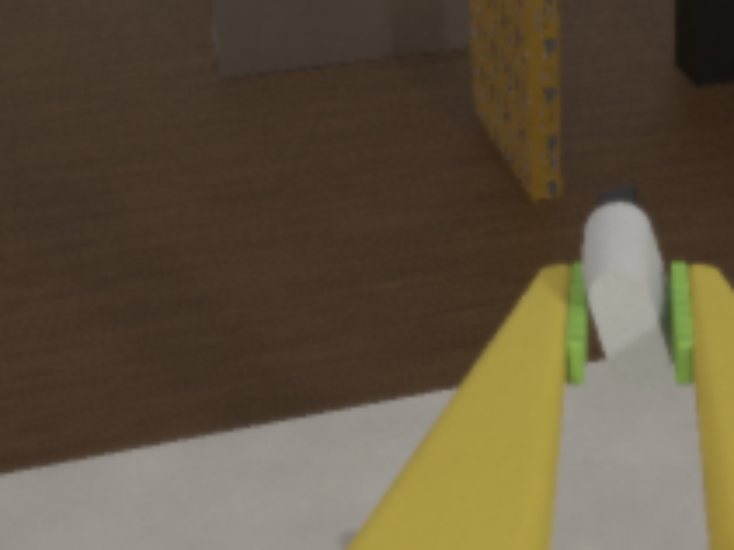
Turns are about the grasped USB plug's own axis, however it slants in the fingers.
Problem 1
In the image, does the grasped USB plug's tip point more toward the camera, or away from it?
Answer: away
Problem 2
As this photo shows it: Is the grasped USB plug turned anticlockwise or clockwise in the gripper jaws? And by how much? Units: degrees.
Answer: anticlockwise, 16°
